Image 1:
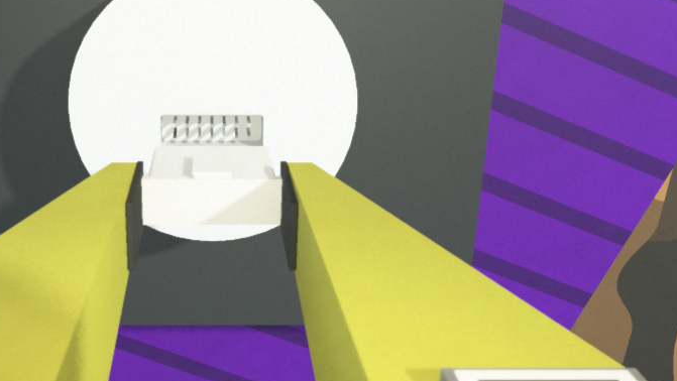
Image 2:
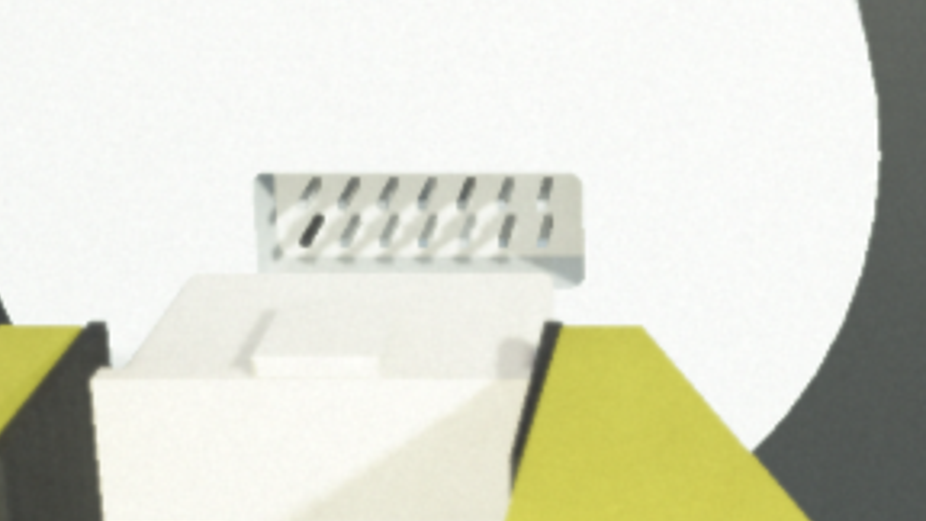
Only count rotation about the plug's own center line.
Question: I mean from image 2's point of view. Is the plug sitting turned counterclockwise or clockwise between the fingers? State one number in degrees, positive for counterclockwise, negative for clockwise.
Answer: 0
